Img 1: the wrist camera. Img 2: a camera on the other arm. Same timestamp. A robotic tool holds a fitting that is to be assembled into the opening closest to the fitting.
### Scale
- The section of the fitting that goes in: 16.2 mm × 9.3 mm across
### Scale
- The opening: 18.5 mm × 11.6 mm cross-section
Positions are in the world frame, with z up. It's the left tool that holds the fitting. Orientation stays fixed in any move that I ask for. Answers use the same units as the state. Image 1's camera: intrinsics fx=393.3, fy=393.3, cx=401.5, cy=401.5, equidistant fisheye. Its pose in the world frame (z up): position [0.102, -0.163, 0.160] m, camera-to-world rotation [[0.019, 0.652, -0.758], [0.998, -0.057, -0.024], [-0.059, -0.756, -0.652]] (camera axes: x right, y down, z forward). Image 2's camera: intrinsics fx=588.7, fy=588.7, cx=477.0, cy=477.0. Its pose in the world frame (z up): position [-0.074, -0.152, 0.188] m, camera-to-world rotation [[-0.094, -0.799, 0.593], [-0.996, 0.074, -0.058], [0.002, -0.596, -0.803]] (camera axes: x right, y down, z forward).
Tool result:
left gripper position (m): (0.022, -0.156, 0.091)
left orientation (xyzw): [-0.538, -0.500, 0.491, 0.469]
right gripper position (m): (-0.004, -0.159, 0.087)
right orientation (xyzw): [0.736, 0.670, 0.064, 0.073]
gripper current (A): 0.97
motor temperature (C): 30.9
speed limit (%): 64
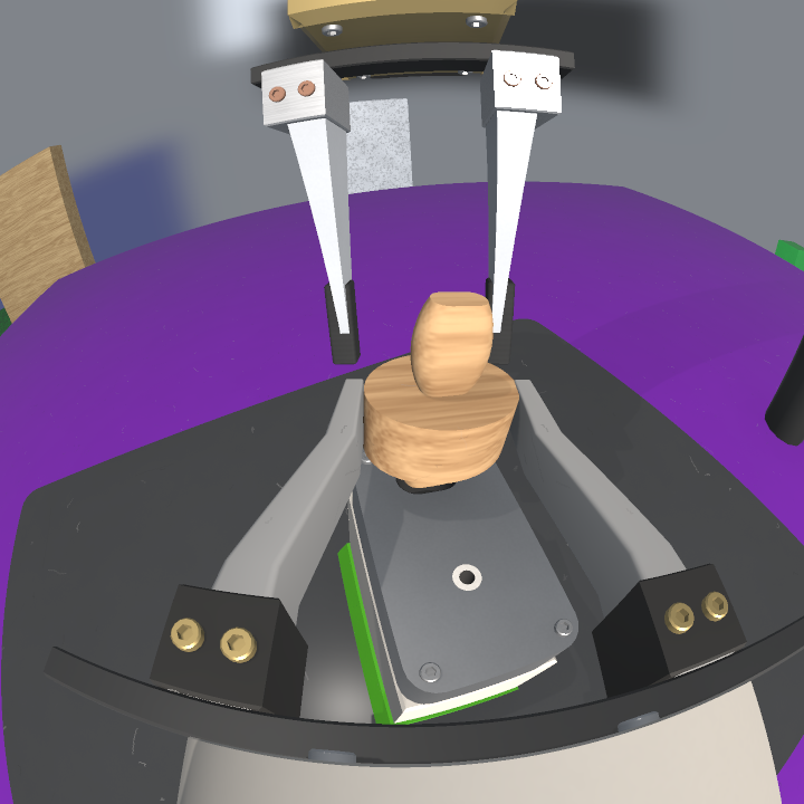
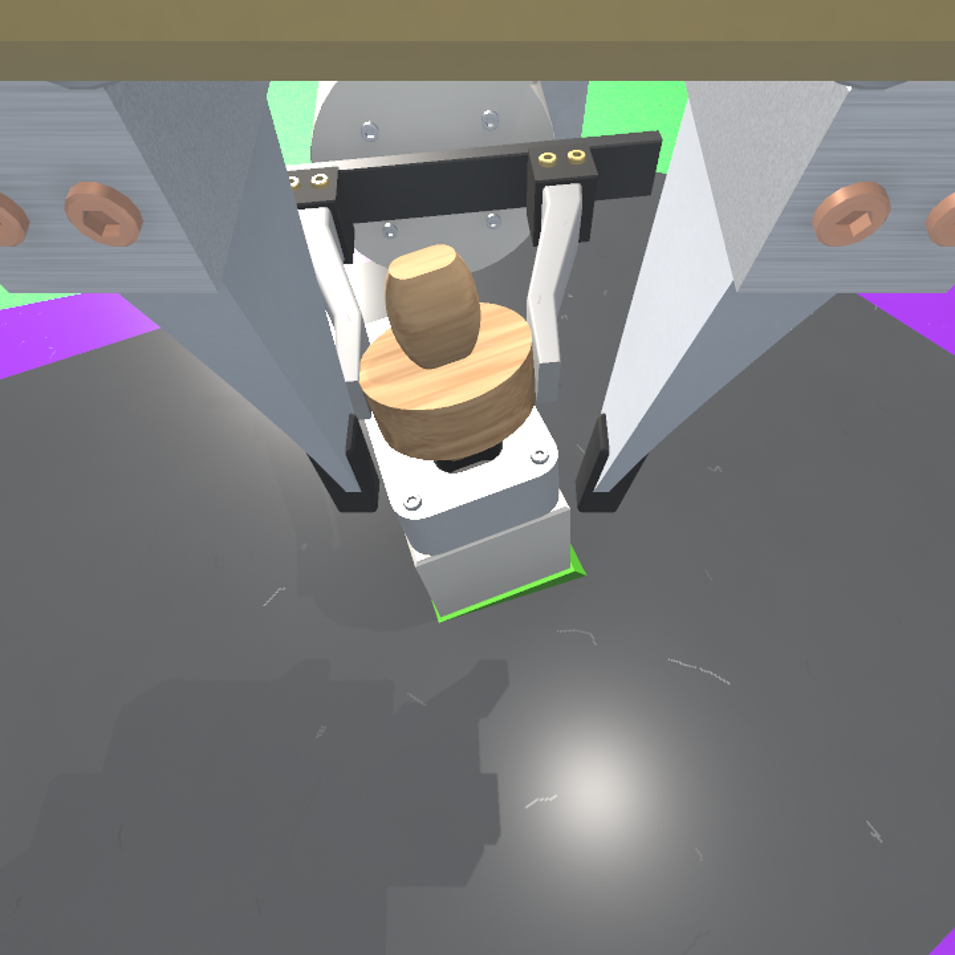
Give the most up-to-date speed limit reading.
64%

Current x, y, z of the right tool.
(-0.004, -0.159, 0.087)

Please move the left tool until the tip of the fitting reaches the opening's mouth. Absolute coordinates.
(0.021, -0.156, 0.089)

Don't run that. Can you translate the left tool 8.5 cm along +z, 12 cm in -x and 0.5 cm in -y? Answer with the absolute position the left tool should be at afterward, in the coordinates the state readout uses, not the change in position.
(-0.098, -0.161, 0.176)
